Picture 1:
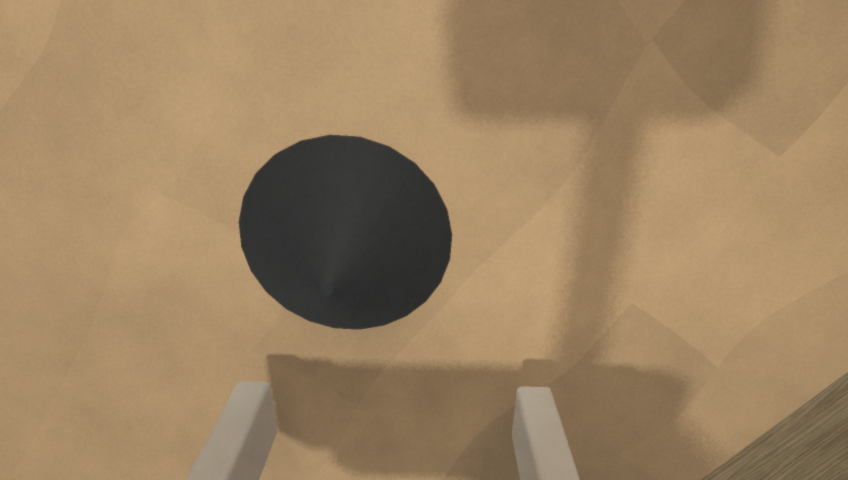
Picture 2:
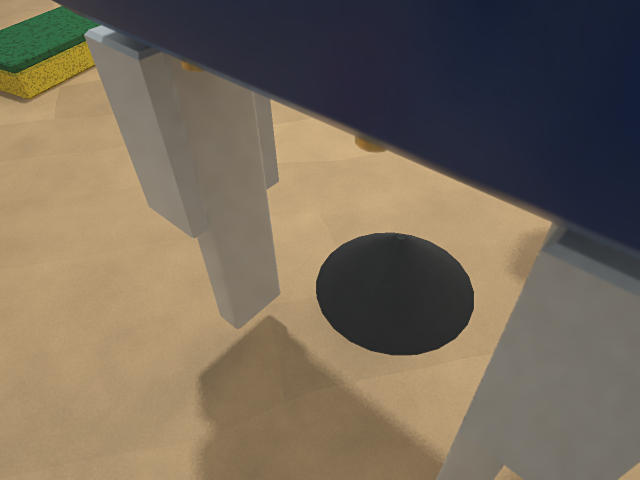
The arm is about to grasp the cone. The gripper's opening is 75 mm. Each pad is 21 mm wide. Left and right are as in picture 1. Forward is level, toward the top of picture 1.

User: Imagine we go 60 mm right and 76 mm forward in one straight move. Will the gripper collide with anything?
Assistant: Yes
